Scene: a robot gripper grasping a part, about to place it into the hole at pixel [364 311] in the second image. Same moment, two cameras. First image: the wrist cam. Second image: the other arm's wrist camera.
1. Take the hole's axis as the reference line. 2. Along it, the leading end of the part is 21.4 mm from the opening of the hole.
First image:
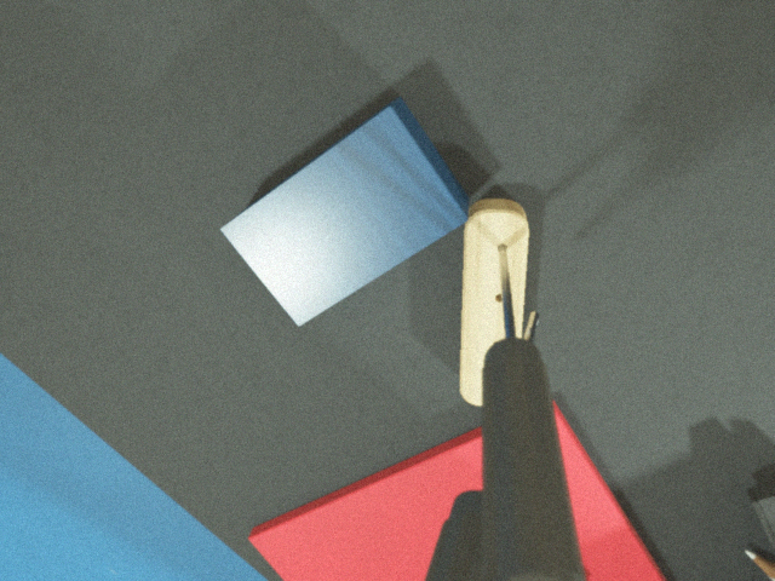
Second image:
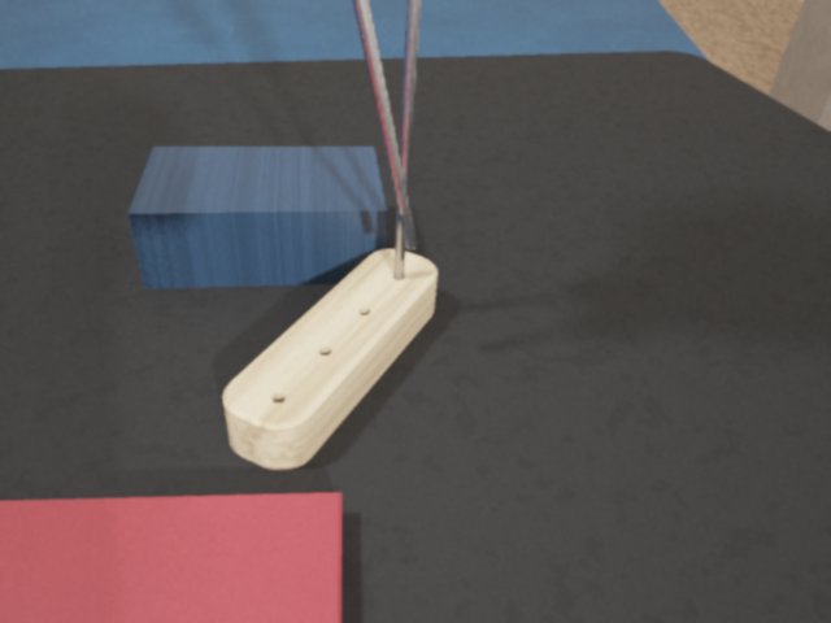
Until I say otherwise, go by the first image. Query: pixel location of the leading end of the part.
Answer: (535, 315)

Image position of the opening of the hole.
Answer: (499, 298)

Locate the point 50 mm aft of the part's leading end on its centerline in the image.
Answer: (509, 415)

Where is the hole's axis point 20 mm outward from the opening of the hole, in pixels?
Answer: (501, 323)

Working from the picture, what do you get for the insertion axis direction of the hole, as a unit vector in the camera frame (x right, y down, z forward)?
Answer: [0.12, -0.39, 0.91]

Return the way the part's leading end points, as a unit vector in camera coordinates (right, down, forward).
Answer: [0.32, -0.48, 0.82]

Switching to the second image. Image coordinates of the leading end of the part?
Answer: (411, 246)

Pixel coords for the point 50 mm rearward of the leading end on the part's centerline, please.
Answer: (368, 37)

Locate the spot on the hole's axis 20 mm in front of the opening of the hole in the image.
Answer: (365, 246)

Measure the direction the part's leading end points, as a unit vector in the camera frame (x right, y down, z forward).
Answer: [0.18, 0.77, 0.62]

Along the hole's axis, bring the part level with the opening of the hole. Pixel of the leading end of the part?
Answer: (407, 316)

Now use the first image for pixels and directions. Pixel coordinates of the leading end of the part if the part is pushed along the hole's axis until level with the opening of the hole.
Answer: (530, 288)

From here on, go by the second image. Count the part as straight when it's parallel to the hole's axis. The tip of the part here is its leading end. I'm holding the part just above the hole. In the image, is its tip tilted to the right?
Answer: Yes

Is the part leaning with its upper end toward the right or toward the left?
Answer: Its upper end is leaning toward the left.

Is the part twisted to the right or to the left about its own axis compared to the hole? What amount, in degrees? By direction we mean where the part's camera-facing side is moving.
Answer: Unclear from this view: somewhere between 6° left and 30° right. A closer look or another angle would help.

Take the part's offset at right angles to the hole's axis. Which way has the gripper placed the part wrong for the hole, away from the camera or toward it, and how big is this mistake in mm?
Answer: Toward the camera, 1.3 mm.

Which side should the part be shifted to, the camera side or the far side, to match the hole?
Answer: The far side, 1.3 mm.

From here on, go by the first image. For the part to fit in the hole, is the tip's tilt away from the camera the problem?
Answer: No

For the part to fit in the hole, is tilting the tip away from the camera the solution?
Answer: Yes
